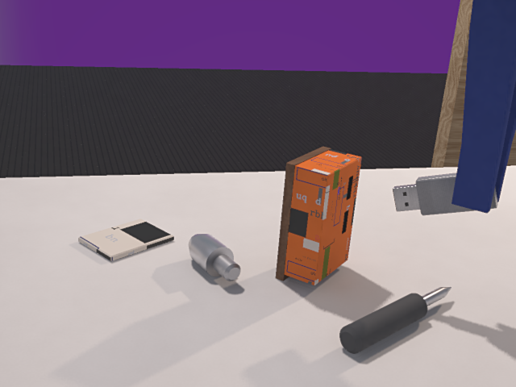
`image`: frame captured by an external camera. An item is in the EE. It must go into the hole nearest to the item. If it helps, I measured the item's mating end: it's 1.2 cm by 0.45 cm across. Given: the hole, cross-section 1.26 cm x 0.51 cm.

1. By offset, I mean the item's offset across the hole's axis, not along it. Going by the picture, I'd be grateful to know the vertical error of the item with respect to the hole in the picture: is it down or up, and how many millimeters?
Up, 0.8 mm
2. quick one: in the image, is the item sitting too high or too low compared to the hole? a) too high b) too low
a
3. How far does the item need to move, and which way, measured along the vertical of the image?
0.8 mm toward the bottom
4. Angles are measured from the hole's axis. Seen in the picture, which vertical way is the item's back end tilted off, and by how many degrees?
Up, 21°
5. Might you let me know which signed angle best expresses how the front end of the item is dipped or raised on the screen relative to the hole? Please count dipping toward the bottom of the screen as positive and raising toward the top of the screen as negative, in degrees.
+21°
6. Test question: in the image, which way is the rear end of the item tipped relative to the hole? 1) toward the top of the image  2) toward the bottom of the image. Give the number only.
1
